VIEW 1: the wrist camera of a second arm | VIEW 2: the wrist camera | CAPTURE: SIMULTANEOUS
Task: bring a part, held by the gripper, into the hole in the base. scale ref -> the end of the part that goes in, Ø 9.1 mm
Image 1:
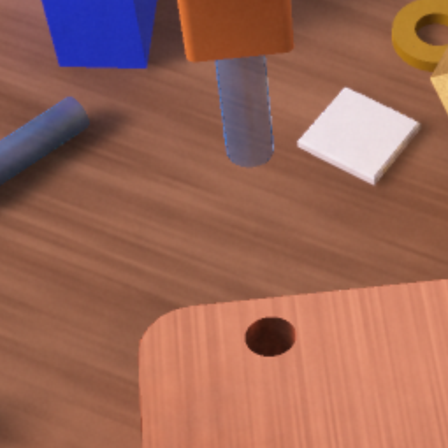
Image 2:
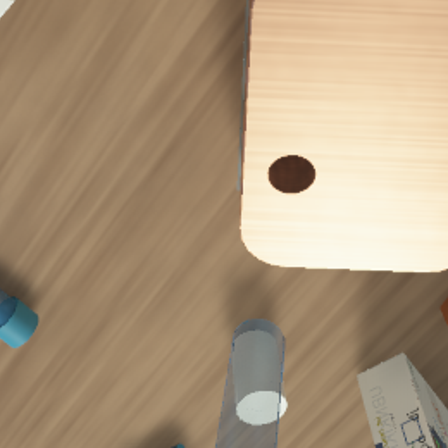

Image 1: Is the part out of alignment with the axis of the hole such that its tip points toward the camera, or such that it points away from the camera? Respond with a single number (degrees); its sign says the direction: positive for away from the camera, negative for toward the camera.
-5.8
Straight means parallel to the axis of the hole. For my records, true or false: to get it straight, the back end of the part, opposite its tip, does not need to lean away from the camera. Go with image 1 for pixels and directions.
True
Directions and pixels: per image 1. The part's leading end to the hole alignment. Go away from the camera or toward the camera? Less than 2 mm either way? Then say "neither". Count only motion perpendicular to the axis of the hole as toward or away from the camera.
Toward
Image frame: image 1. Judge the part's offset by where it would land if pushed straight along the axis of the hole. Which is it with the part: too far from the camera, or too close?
Too far from the camera, 7.5 mm.
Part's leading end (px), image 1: (250, 154)
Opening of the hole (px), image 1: (270, 336)
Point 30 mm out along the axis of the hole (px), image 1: (259, 240)
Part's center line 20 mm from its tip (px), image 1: (241, 65)
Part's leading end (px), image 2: (259, 335)
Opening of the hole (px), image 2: (291, 174)
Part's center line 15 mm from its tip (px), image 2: (250, 411)
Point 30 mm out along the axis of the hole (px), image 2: (298, 270)
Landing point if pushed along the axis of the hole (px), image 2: (258, 172)
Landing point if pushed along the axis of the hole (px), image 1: (268, 310)
